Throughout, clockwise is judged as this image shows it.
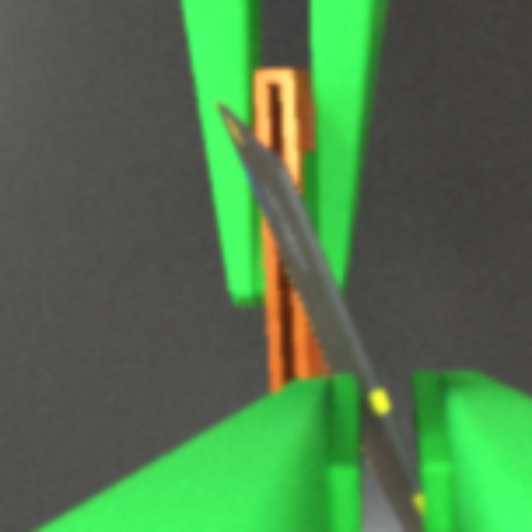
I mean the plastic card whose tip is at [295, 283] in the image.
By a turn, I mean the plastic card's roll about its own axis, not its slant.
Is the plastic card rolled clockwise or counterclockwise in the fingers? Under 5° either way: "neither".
counterclockwise

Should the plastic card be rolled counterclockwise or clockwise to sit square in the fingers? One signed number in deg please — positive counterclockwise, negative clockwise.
-20
